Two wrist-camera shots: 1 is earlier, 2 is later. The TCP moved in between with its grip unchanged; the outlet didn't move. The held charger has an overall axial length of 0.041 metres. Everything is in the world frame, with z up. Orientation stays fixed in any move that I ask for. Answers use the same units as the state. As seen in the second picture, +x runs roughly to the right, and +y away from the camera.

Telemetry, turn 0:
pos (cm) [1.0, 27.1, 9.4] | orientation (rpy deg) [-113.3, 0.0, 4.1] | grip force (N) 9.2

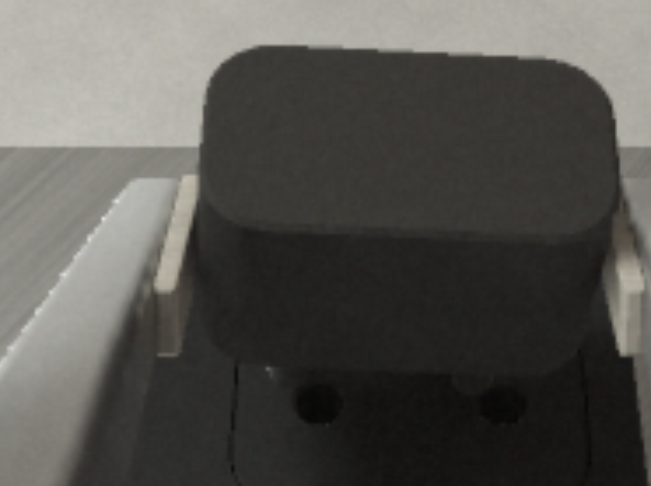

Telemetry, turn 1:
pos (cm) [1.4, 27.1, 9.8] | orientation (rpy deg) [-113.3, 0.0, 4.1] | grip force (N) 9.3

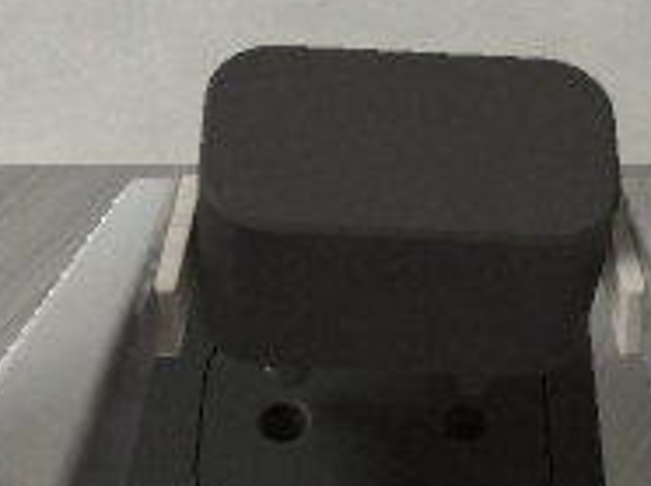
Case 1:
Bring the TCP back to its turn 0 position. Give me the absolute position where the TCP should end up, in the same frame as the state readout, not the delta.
[1.0, 27.1, 9.4]

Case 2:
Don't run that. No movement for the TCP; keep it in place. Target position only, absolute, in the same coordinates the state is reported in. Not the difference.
[1.4, 27.1, 9.8]

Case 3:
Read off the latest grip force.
9.3 N
